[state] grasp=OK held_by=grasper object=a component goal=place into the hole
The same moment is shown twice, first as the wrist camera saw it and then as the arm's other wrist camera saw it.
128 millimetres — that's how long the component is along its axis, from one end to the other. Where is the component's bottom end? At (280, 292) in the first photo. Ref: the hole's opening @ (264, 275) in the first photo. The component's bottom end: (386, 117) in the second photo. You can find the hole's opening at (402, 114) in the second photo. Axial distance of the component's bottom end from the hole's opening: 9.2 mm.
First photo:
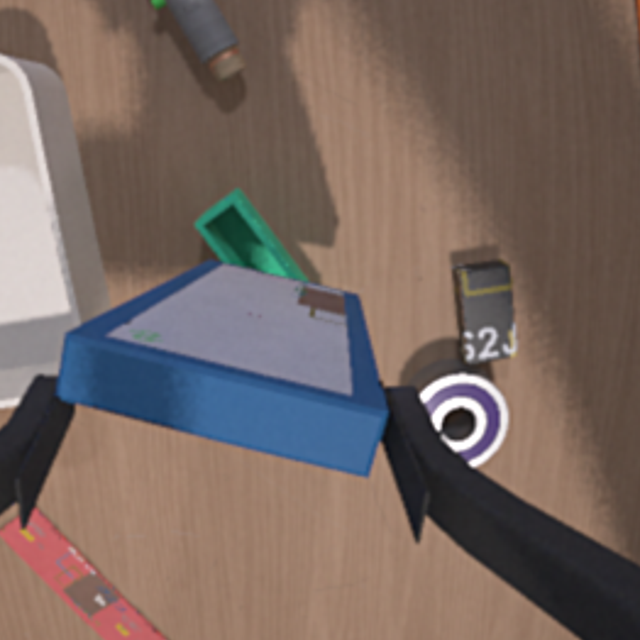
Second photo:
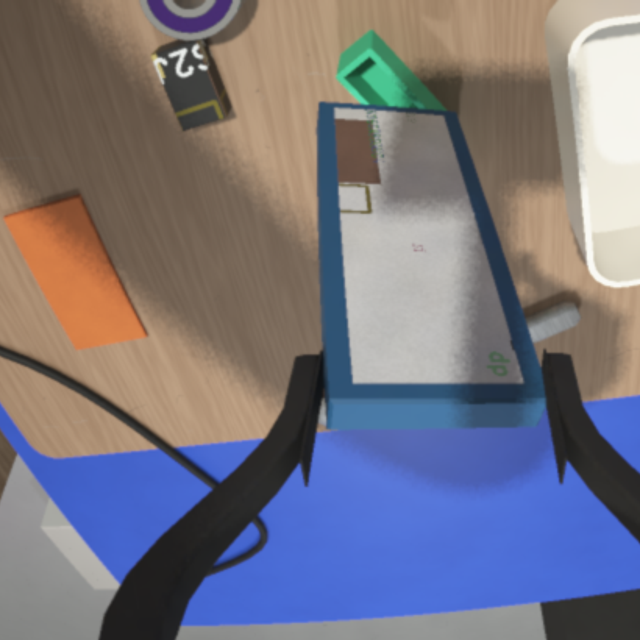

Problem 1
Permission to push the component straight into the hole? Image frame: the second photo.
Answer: No. Swing the component's tail end 4 deg to the left and 6 deg nearer to the camera, pivoting on its leading end. Roll it 42 deg clockwise, as seen from its tail end. Move the component 5.6 mm to the right and 3.1 mm further from the camera. Then slide it straight in.
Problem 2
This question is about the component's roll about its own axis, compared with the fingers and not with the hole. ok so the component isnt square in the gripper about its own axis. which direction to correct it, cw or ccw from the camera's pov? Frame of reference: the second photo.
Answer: ccw
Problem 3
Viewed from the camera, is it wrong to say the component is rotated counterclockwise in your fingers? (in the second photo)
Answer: Yes
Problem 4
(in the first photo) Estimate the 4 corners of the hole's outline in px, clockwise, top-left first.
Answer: (202, 225), (233, 203), (323, 324), (293, 345)
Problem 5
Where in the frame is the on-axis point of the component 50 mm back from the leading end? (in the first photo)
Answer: (266, 318)
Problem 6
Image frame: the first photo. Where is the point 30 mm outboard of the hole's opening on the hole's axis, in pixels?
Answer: (261, 297)
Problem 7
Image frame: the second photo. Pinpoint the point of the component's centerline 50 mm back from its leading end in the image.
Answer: (400, 199)
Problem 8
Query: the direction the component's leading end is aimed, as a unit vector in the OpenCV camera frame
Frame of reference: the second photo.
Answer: [-0.16, -0.76, 0.63]
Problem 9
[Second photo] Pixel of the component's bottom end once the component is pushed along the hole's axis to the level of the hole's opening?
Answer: (386, 107)
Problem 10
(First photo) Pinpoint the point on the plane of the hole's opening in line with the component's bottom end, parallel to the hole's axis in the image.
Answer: (280, 285)
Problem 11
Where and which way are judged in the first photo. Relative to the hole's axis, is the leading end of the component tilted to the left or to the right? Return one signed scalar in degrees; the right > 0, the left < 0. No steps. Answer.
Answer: 4
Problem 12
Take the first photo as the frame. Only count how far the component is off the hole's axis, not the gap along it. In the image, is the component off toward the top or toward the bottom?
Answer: Bottom
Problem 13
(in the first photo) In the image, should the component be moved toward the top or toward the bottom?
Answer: Top
